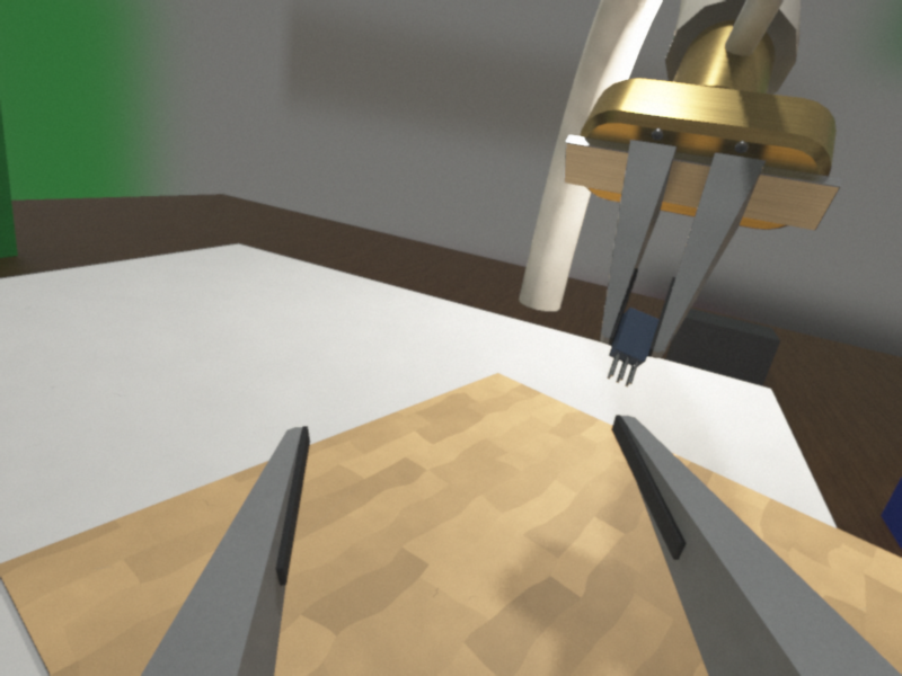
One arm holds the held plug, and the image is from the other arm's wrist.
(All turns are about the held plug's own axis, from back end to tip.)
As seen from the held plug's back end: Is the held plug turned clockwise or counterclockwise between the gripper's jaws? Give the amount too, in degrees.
17° counterclockwise
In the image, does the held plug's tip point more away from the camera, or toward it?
toward
